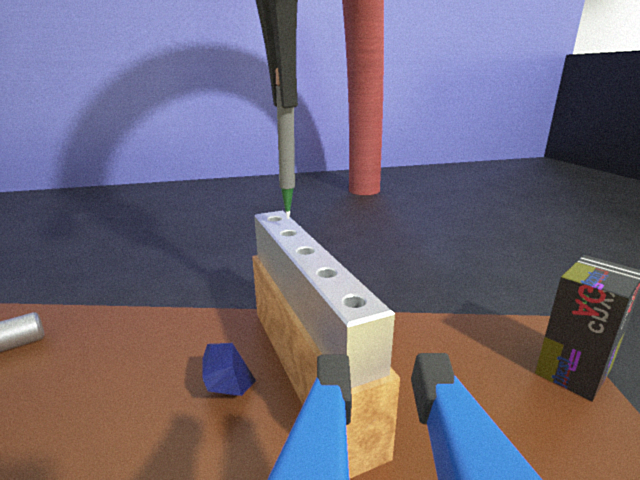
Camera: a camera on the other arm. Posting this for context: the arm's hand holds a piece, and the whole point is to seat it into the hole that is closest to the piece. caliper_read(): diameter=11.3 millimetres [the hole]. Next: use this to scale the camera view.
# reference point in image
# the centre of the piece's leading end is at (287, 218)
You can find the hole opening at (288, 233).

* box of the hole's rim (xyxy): [280, 230, 296, 236]
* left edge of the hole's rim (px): (280, 233)
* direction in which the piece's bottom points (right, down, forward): [-0.02, 0.89, 0.45]
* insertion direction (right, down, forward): [0.01, 0.92, 0.39]
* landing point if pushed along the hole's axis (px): (288, 228)

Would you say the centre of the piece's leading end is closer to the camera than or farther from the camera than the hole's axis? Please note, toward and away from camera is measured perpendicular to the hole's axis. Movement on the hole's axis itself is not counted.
farther

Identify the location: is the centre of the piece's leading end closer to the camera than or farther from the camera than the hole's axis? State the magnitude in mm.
8.8 mm farther

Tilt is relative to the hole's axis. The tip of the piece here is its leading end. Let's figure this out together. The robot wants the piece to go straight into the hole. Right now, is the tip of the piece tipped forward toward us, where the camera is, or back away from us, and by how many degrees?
Back away from us, 4 degrees.

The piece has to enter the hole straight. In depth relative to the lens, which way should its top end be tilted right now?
Away from the lens
